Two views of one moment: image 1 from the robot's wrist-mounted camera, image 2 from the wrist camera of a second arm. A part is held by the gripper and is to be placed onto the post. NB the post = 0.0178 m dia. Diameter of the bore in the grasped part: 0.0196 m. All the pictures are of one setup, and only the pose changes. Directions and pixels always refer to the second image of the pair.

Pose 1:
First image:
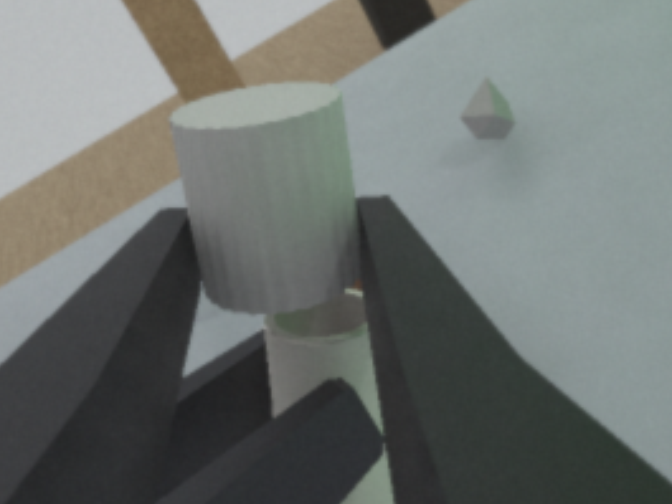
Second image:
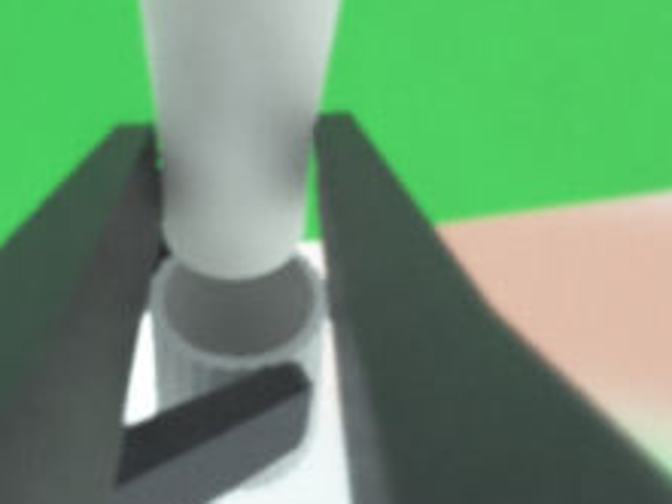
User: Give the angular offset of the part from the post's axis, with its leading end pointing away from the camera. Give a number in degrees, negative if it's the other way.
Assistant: 3
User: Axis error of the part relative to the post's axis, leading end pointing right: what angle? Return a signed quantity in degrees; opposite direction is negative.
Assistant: -1
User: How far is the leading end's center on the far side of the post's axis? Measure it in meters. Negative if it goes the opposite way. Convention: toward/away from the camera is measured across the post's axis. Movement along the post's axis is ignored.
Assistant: -0.0052
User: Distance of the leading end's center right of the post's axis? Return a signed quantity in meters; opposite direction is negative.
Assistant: 0.0009

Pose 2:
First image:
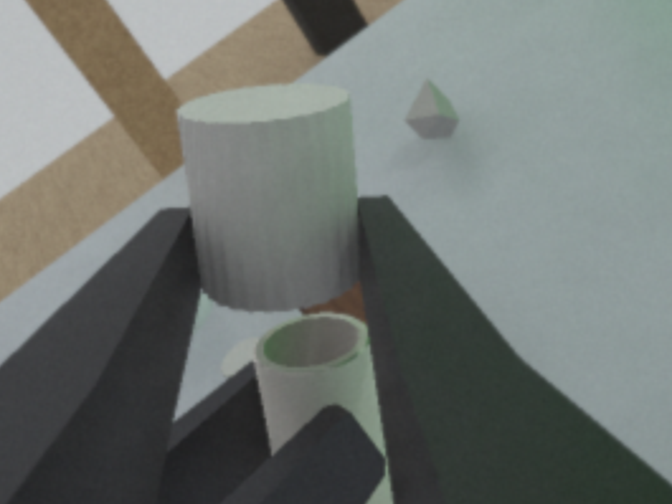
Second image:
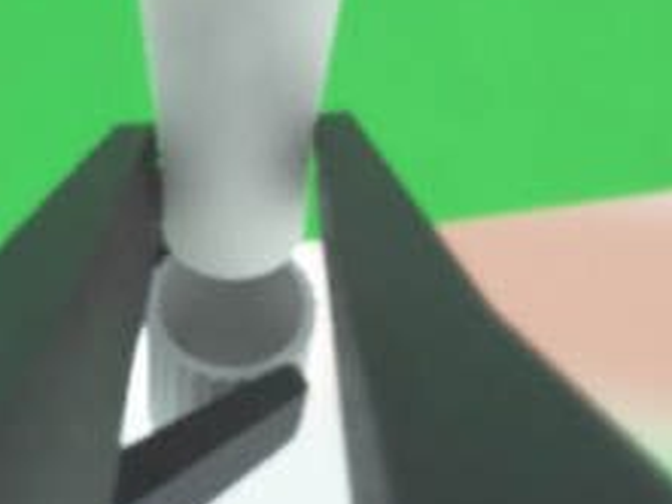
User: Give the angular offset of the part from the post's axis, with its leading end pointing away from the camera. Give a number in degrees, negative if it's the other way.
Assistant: -4
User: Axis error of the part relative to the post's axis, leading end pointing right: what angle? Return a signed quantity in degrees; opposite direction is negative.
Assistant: 2
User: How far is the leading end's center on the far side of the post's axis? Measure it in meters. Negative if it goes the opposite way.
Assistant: -0.0026
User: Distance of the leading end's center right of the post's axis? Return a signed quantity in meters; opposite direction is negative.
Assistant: 0.0001

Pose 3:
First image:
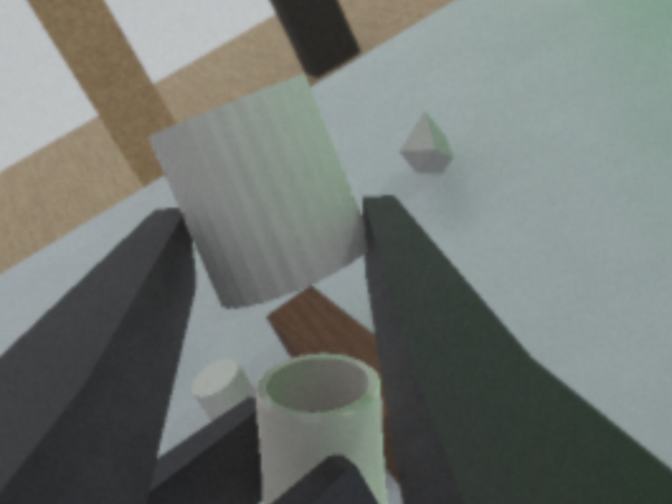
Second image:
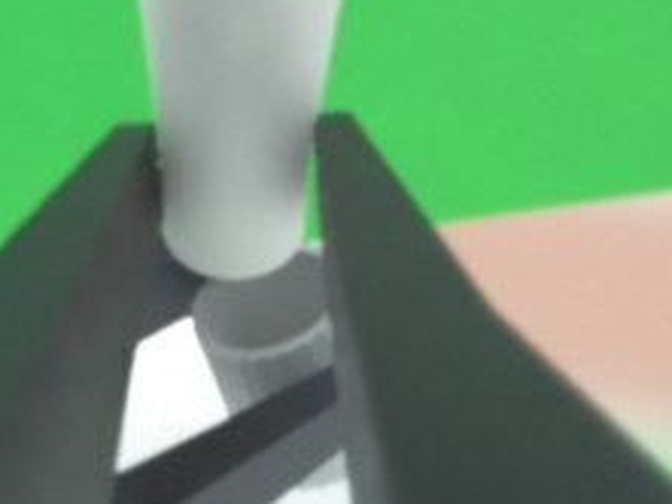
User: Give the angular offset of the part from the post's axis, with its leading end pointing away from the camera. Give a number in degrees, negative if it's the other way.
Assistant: 10
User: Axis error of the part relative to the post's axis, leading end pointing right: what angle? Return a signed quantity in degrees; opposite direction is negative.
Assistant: -19
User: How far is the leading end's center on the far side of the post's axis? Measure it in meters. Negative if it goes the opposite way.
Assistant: 0.0010
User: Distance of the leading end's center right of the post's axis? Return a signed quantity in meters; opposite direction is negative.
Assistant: 0.0052
